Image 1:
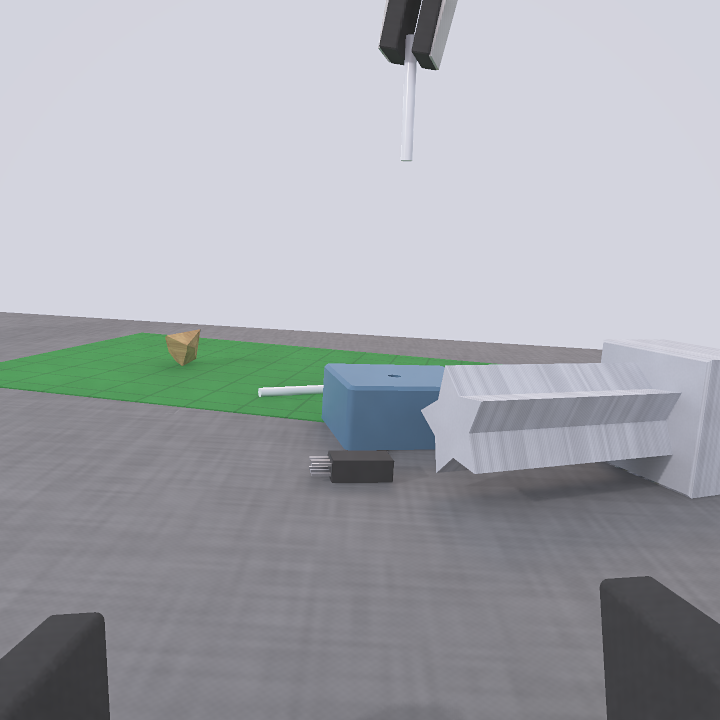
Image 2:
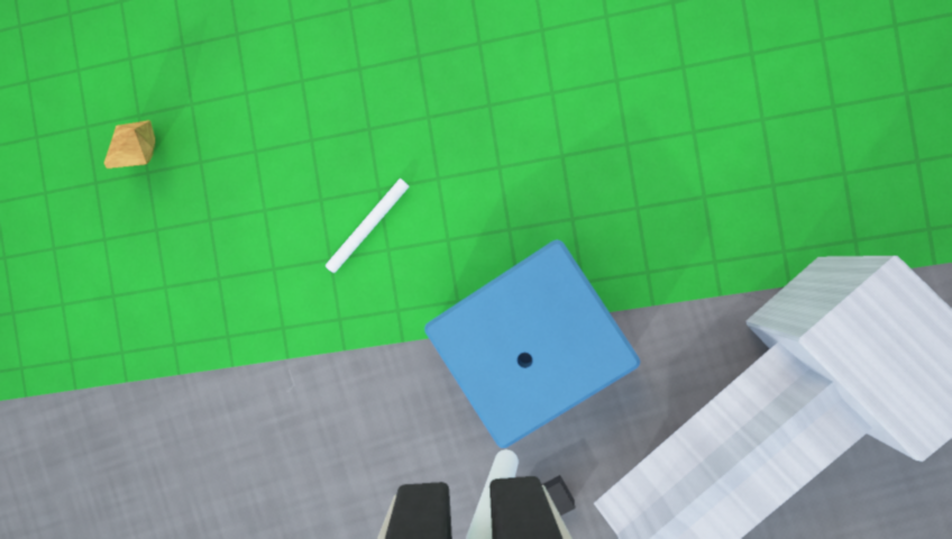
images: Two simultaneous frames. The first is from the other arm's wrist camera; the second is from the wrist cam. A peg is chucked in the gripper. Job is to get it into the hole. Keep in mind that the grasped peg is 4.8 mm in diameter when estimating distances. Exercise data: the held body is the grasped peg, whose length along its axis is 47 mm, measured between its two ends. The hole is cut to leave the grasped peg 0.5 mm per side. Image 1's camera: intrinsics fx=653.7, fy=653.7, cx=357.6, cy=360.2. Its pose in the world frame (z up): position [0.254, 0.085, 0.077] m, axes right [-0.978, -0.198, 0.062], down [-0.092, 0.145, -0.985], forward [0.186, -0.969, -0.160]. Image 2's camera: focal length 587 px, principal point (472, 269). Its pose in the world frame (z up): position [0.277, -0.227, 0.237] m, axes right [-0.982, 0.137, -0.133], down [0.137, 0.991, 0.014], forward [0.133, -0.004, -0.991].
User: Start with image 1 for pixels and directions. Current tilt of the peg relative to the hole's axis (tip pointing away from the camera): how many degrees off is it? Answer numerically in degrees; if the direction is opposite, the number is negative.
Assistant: 0
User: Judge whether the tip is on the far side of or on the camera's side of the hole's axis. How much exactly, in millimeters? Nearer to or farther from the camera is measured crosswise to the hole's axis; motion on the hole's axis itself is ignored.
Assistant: Camera's side, 5.8 mm
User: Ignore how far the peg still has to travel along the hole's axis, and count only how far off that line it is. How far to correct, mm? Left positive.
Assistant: -1.4 mm
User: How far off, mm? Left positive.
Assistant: 1.4 mm
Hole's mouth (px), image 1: (394, 376)
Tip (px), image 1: (406, 160)
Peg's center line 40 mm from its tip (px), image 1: (410, 56)
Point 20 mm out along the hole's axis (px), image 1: (397, 330)
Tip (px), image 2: (506, 461)
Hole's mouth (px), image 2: (524, 360)
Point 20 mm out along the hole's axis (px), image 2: (522, 370)
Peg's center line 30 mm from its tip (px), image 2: (486, 526)
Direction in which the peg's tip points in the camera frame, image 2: [0.16, -0.02, 0.99]
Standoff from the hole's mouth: 89.9 mm
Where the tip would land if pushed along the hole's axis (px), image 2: (525, 376)
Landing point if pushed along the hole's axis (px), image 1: (391, 378)
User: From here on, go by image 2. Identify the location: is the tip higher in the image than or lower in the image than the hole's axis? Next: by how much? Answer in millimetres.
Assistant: Lower, 6.0 mm
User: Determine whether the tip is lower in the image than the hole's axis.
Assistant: Yes
